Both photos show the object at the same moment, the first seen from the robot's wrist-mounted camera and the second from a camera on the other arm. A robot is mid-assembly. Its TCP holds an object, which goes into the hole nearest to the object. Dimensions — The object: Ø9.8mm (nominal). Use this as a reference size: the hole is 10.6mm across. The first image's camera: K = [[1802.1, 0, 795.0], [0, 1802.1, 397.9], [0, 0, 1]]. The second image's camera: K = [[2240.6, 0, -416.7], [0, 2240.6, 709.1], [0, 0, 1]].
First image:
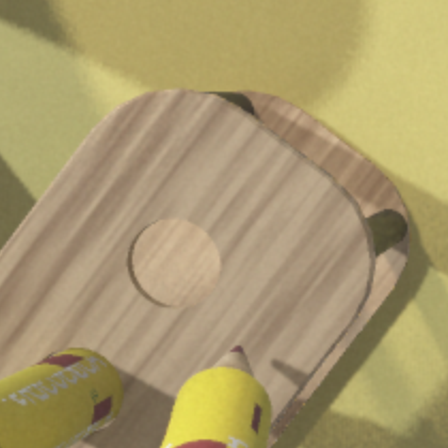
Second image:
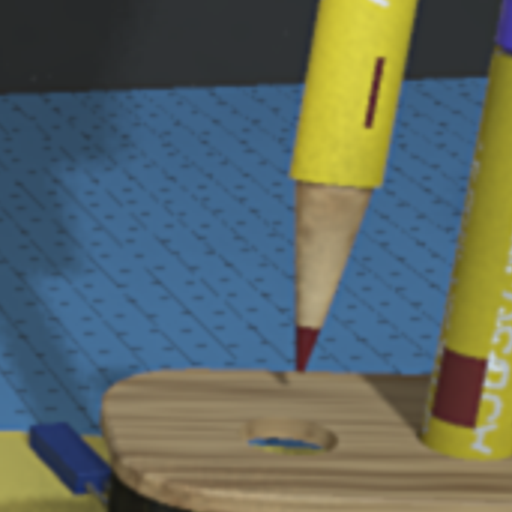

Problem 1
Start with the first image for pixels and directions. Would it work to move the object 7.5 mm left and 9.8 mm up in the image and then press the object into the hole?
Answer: Not yet. Tilt the object's back end 6 degrees left and 10 degrees up in the image, pivoting on its leading end. Then make that move, and push it straight in.

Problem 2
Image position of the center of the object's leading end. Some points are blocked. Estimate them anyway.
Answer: (238, 349)

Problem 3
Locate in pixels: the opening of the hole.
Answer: (173, 264)

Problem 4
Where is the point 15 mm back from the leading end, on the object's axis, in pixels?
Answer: (228, 392)

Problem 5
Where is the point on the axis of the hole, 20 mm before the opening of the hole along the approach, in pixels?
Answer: (129, 280)

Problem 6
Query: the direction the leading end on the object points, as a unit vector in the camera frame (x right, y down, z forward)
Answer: [-0.21, -0.34, 0.92]

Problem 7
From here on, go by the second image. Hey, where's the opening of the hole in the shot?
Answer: (288, 436)

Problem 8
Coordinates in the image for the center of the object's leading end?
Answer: (300, 371)

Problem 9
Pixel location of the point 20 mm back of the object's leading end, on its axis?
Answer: (333, 191)

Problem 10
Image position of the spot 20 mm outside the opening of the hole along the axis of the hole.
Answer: (316, 258)

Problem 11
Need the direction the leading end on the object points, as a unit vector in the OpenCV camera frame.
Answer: [-0.08, 0.95, 0.31]

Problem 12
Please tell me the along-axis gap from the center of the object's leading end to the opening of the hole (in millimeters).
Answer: 3.0

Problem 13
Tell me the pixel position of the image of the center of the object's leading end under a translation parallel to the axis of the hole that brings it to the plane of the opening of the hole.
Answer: (296, 396)

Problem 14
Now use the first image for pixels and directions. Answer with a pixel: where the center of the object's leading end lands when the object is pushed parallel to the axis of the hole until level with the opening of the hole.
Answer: (243, 346)

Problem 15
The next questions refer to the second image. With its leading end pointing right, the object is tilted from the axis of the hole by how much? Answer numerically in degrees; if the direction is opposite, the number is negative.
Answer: -1
